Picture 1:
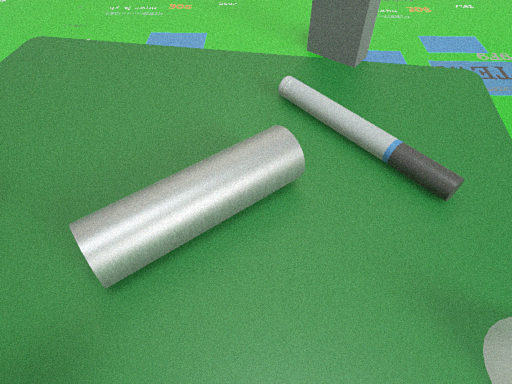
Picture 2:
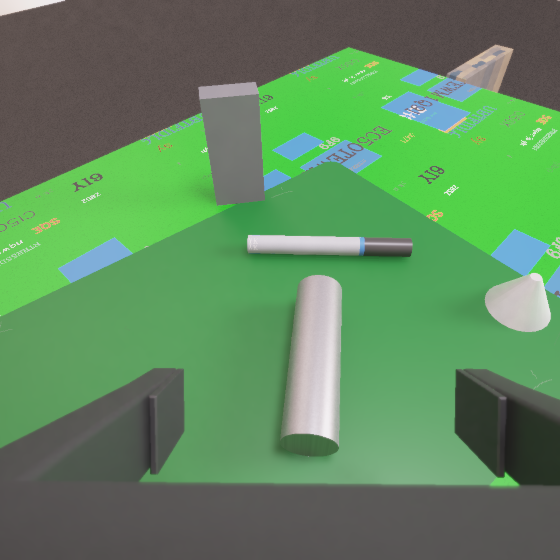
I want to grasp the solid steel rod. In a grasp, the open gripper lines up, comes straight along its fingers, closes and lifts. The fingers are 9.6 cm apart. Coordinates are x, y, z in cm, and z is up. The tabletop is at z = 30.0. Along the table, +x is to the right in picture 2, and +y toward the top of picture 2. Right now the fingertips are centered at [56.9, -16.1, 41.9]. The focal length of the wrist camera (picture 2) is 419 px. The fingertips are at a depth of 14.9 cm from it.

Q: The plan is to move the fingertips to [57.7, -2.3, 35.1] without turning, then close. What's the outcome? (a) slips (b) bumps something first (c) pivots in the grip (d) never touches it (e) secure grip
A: d

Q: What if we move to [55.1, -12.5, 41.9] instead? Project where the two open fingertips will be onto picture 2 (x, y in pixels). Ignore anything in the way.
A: [155, 319] and [387, 319]

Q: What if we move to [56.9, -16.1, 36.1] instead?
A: [208, 457] and [417, 459]

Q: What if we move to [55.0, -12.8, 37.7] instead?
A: [172, 377] and [370, 377]

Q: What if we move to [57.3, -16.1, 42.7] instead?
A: [191, 389] and [472, 390]
